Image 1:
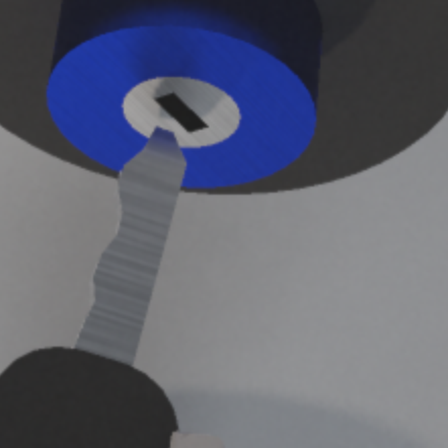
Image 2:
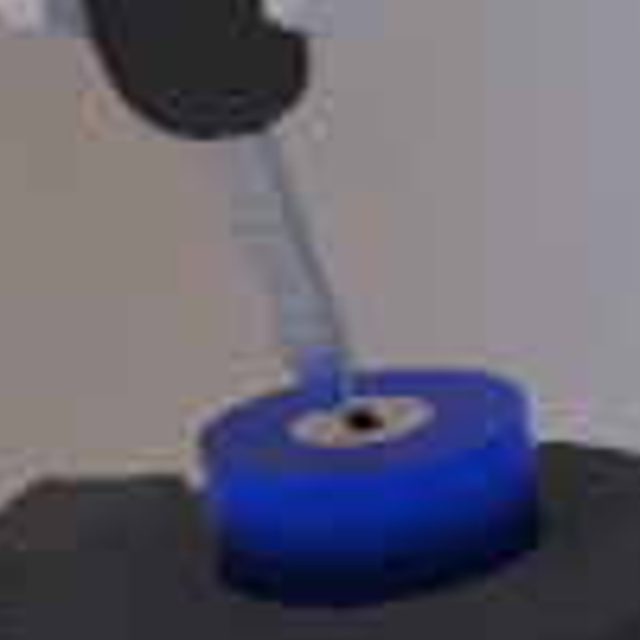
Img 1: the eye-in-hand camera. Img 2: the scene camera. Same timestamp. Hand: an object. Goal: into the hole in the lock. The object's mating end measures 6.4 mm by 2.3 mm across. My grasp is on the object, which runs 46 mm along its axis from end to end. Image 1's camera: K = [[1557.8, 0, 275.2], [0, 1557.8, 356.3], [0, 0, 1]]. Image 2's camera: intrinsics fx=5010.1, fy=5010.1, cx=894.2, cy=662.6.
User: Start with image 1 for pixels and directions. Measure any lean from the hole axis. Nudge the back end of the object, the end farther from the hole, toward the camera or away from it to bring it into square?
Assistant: Toward the camera
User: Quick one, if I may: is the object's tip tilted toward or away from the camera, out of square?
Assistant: Toward
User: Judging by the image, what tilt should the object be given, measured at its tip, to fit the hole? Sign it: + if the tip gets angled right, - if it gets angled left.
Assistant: -7°
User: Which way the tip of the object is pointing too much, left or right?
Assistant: It points too much to the right.
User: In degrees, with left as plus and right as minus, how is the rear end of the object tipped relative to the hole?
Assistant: +7°
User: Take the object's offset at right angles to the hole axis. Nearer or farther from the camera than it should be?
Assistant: farther
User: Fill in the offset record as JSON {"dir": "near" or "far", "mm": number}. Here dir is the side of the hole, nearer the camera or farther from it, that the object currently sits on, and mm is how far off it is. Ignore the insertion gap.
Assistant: {"dir": "far", "mm": 1}
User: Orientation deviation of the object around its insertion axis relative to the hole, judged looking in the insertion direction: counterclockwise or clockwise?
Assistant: counterclockwise
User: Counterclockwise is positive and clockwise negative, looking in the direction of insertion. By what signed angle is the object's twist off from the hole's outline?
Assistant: +41°
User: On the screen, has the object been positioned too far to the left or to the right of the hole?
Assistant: It has been positioned too far to the left.
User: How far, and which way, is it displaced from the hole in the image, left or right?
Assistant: 2 mm left
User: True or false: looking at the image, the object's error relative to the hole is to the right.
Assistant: False
